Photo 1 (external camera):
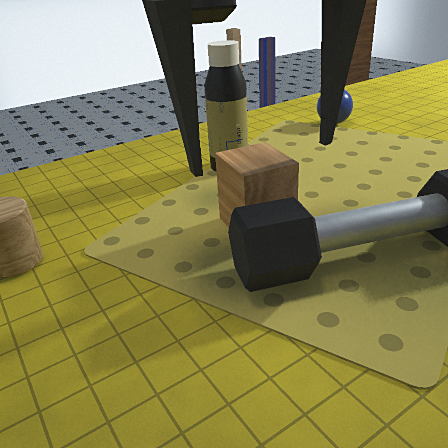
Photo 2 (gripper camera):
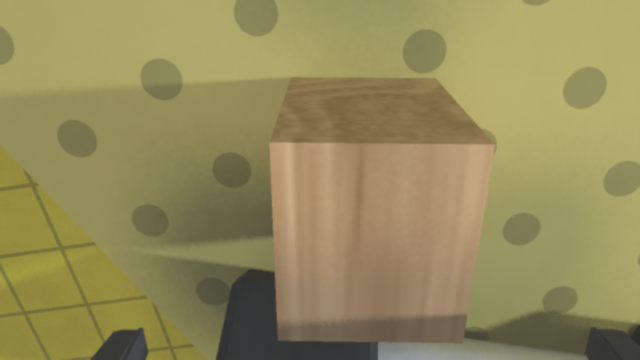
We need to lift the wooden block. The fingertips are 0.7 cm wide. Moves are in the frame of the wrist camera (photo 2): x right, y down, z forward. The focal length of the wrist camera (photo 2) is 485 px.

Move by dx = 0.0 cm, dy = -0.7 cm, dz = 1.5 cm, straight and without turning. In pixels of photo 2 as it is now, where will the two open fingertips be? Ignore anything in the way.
(168, 293) and (555, 292)

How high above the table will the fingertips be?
4.7 cm

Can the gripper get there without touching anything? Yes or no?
Yes

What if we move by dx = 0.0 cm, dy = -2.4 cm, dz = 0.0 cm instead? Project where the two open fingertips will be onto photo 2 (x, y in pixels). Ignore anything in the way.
(146, 231) and (587, 228)

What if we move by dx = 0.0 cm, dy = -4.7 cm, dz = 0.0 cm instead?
(146, 123) and (587, 118)

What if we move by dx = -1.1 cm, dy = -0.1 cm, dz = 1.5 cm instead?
(124, 317) and (510, 317)
